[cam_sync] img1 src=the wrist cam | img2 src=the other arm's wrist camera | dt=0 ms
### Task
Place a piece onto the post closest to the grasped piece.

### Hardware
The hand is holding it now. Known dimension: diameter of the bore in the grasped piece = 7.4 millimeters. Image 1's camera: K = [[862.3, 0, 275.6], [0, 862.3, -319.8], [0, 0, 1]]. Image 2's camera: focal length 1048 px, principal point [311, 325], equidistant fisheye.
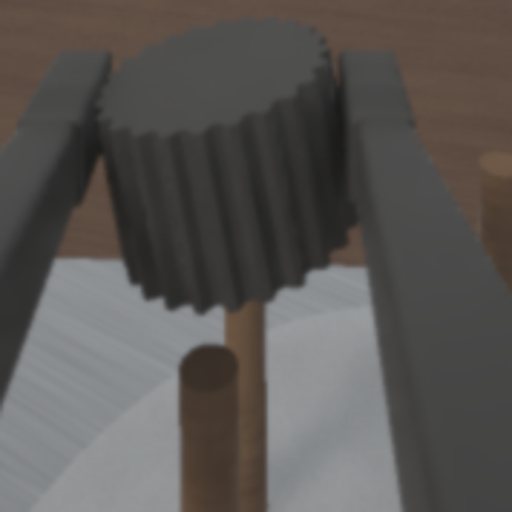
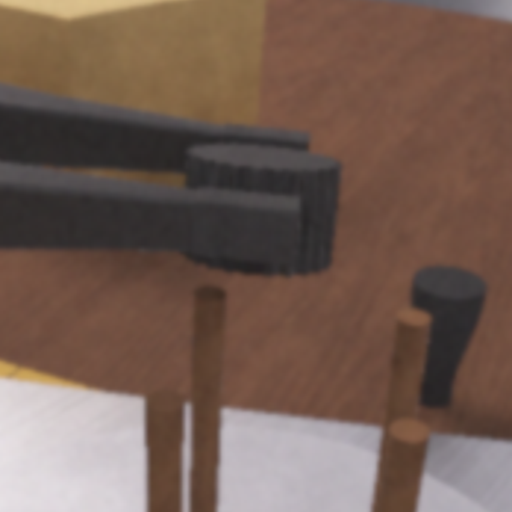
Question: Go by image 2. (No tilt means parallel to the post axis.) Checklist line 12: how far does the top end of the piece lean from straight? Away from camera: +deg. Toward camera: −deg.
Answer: 10.4°

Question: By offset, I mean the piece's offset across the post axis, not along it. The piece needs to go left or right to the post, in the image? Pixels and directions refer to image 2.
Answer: Left

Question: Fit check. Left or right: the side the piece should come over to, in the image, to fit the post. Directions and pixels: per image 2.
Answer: Left

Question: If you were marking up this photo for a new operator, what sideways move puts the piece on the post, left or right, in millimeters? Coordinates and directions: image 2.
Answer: Left, 8.9 mm

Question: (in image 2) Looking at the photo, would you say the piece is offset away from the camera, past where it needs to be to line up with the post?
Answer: No

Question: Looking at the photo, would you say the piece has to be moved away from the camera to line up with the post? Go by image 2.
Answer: Yes

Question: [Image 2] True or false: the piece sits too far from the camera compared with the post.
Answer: False

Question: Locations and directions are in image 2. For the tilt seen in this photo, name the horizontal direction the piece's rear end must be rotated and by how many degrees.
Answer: Left, 1.8°

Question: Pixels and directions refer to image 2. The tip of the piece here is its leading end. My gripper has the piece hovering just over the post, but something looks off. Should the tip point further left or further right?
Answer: Further right.

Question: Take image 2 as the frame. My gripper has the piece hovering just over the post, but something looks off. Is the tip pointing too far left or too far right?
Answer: Too far left.
